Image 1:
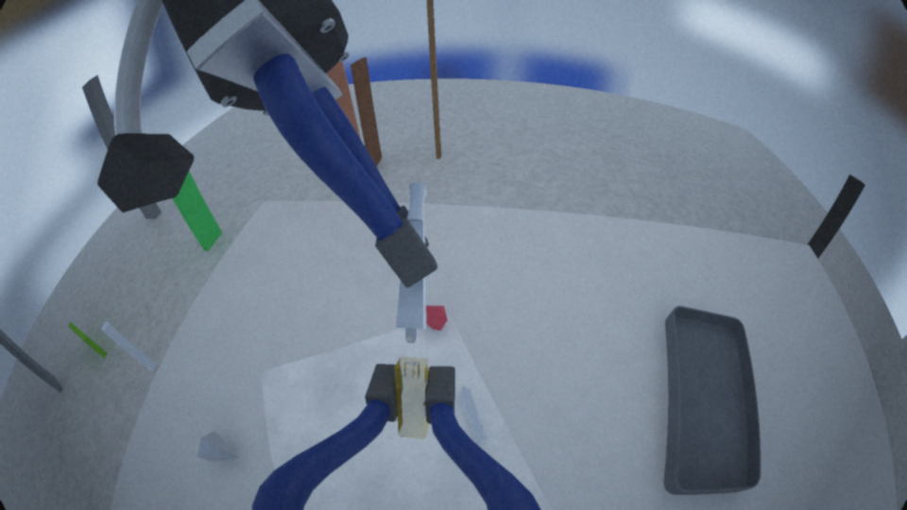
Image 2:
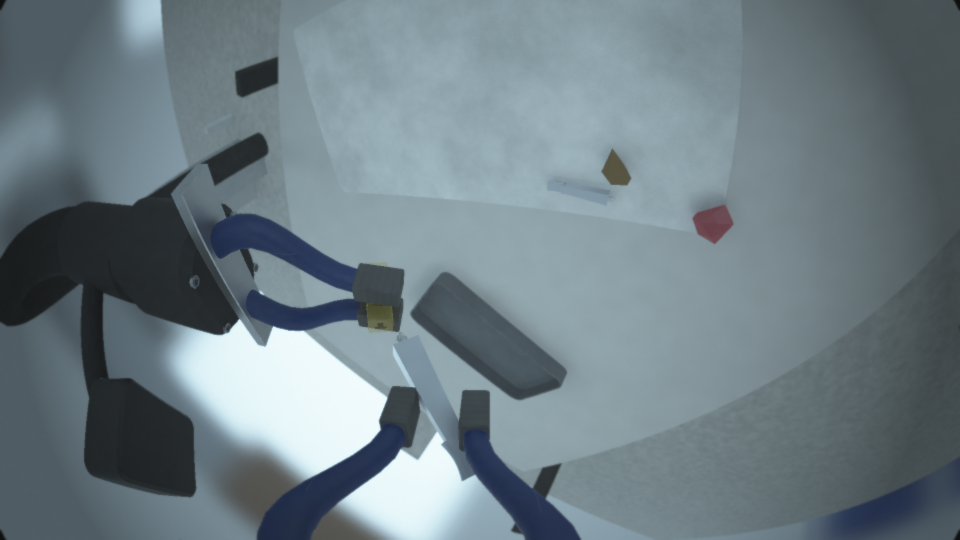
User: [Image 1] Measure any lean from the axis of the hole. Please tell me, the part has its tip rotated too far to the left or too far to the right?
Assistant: Too far to the left.
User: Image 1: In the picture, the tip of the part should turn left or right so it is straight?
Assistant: right
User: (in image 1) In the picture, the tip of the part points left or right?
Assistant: left
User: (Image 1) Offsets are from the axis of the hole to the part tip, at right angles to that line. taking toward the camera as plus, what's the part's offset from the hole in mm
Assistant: -7 mm
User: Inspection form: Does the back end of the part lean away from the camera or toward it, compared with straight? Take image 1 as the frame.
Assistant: The back end leans 16° away from the camera.
